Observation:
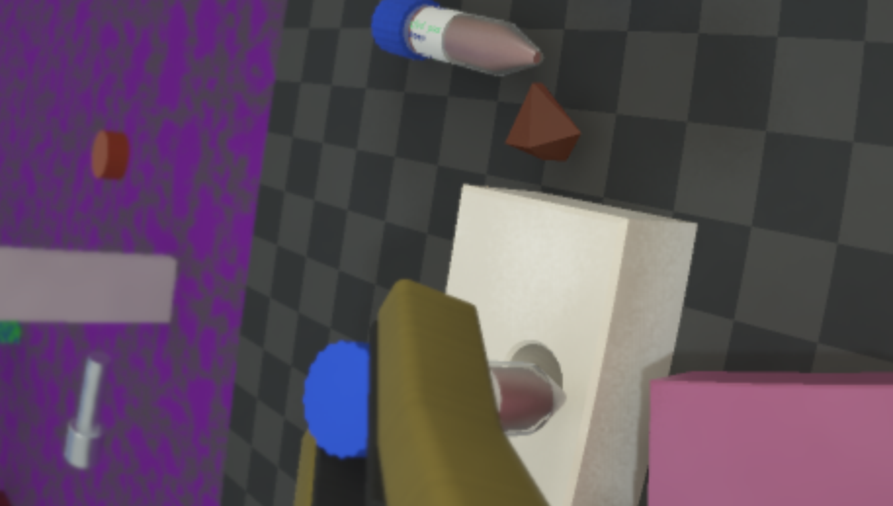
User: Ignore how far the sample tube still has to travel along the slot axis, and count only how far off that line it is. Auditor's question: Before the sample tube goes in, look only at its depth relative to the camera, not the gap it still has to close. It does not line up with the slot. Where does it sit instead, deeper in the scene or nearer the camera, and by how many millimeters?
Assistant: Nearer the camera, 7.3 mm
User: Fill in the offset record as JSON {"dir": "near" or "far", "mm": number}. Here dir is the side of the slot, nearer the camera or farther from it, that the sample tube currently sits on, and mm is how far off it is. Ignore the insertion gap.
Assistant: {"dir": "near", "mm": 7.3}
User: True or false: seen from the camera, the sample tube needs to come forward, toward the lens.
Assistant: False
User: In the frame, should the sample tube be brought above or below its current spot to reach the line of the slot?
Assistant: Above
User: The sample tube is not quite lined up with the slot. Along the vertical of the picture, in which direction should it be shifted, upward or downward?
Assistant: Upward
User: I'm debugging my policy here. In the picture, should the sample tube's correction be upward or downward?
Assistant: Upward
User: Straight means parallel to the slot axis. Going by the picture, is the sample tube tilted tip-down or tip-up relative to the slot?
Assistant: tip-down
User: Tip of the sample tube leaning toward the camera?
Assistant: No
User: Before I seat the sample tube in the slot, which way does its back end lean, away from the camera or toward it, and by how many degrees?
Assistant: Toward the camera, by 7.1 degrees.
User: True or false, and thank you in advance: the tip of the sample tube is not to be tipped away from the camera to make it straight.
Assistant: True
